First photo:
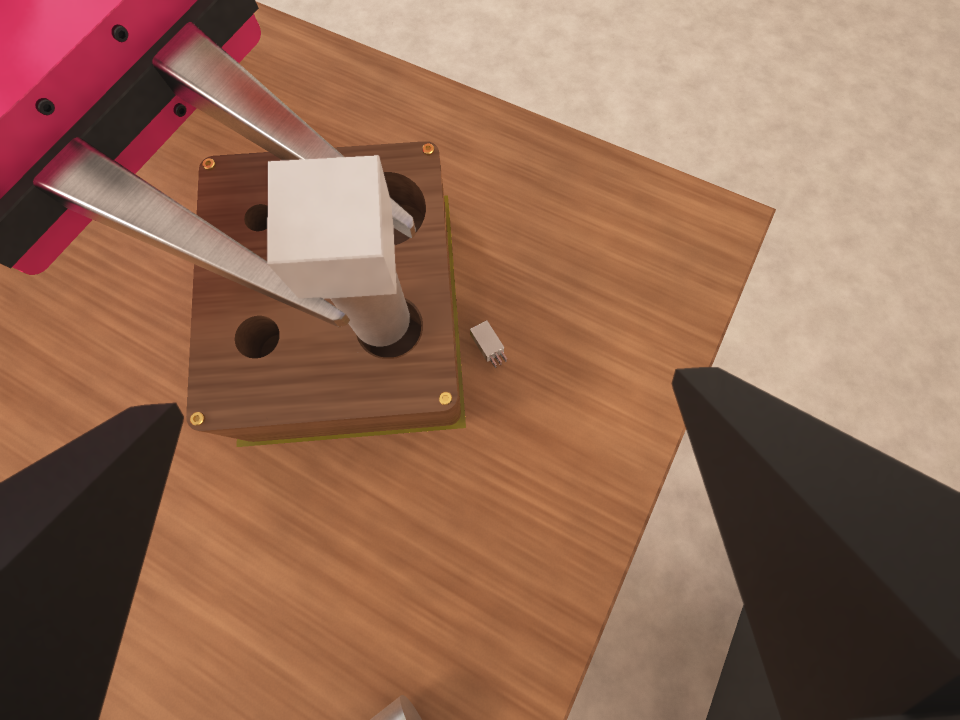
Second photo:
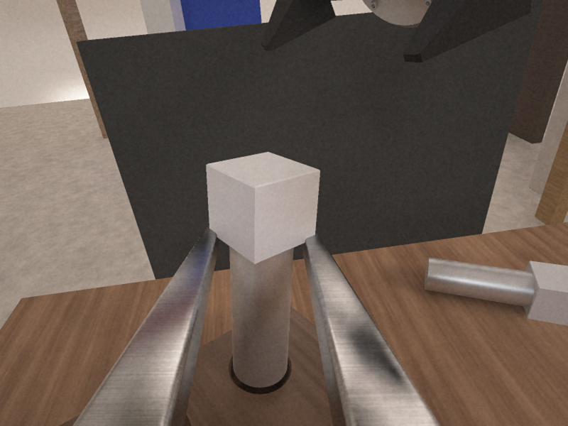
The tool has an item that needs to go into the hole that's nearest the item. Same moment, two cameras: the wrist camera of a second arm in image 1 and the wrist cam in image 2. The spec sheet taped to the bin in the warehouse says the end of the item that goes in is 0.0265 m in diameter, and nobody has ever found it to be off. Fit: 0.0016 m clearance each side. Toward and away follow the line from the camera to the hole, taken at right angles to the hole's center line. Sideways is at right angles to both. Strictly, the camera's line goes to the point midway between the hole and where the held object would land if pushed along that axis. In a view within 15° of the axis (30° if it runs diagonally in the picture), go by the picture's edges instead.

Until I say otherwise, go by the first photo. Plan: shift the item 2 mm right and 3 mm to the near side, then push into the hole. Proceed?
Yes. It's already straight, so go ahead.
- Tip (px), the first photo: (380, 318)
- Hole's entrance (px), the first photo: (389, 326)
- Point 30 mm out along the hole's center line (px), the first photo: (377, 304)
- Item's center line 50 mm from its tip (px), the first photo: (360, 277)
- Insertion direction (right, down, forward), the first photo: [-0.01, 0.24, 0.97]
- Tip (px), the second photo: (260, 364)
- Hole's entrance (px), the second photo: (260, 365)
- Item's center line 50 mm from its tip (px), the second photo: (261, 278)
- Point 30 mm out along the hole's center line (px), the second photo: (260, 320)
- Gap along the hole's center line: 6 mm
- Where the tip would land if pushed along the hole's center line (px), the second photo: (260, 372)
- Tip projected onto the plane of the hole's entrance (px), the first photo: (383, 322)
